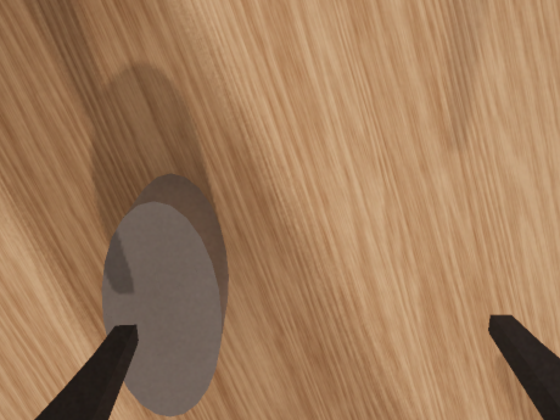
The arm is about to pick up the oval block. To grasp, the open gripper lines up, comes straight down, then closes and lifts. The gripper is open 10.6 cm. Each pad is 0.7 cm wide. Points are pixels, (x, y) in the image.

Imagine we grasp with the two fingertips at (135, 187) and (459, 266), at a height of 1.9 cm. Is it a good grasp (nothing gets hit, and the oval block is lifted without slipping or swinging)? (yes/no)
no
